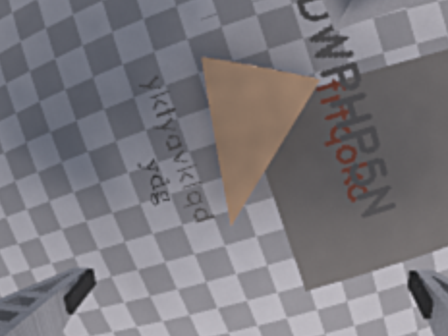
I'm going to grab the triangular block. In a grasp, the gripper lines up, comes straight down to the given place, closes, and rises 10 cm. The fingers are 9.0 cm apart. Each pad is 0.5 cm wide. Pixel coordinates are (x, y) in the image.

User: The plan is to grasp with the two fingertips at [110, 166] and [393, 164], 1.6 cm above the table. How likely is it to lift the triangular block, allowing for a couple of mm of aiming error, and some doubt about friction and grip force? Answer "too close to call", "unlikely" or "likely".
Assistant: too close to call
